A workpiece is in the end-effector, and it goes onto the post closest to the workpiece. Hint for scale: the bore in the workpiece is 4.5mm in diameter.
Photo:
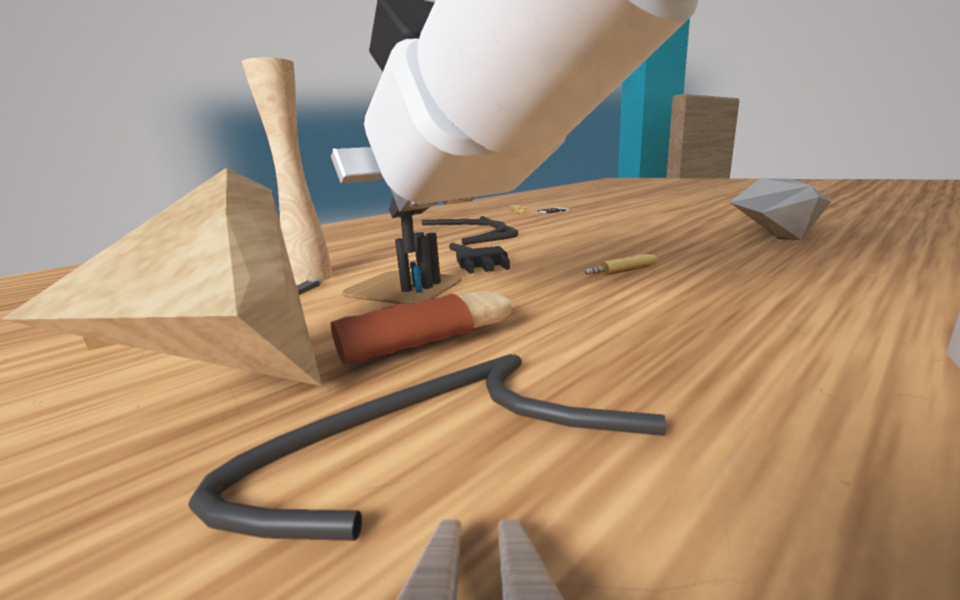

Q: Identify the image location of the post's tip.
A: x=416, y=266

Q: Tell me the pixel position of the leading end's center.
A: x=409, y=252

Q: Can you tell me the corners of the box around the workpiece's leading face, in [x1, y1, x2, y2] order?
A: [403, 251, 415, 253]

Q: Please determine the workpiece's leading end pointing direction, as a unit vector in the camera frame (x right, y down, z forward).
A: [0.03, 0.95, 0.31]

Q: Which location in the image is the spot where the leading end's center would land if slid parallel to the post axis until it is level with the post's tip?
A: x=411, y=267

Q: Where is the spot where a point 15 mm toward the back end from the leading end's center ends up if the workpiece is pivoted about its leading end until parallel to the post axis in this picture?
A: x=406, y=225

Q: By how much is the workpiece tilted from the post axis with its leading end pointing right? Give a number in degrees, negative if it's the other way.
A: -2

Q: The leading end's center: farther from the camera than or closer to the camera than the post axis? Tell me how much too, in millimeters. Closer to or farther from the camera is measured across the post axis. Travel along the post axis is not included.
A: Unclear from this view: probably between 5.0 mm closer and 6.0 mm farther. A closer look or another angle would help.
